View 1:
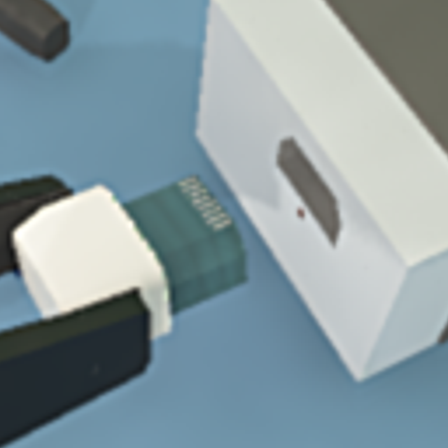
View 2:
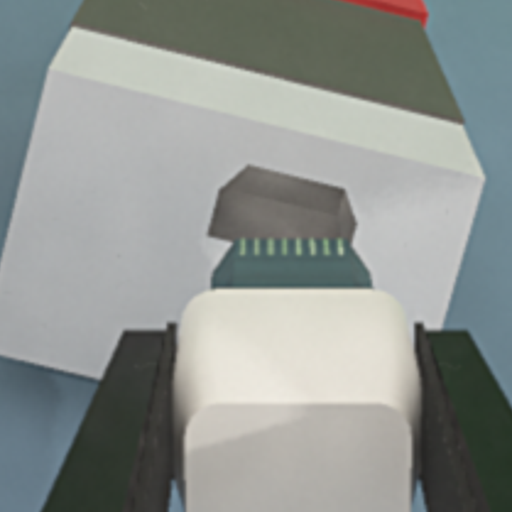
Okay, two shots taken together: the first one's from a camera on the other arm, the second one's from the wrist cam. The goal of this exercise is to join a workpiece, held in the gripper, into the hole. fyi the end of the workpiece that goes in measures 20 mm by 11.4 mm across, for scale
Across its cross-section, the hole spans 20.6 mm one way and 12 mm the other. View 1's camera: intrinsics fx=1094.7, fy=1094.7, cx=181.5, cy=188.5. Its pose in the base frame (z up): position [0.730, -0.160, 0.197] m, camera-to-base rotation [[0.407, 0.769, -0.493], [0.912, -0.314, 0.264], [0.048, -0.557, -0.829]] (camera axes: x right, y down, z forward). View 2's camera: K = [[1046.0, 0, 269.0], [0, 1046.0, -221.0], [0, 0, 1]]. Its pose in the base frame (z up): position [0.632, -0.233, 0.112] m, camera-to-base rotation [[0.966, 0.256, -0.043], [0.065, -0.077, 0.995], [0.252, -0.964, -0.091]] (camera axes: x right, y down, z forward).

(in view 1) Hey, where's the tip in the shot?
(217,221)
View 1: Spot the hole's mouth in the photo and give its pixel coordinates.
(309,186)
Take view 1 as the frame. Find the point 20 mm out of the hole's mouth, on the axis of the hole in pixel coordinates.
(209,228)
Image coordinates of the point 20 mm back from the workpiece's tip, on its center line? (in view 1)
(111,267)
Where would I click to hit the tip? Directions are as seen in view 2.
(291,280)
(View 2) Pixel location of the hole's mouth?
(286,215)
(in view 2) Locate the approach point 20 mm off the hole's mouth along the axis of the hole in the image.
(288,296)
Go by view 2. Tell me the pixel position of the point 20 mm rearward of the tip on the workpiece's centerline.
(295,387)
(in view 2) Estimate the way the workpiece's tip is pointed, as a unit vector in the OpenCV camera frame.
[0.00, -0.09, 1.00]
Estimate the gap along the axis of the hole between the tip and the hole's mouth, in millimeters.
18.5
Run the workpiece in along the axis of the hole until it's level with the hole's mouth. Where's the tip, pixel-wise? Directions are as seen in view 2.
(288,206)
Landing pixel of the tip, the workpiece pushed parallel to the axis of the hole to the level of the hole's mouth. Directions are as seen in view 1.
(310,182)
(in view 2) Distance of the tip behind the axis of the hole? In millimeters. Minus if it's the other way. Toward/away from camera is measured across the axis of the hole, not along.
-1.2
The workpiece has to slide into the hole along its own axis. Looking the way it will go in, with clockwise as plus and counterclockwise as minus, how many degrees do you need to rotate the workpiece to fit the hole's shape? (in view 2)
+15°
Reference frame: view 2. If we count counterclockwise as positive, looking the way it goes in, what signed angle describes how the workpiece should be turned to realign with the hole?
-15°
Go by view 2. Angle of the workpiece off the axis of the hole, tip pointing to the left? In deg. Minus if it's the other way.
0
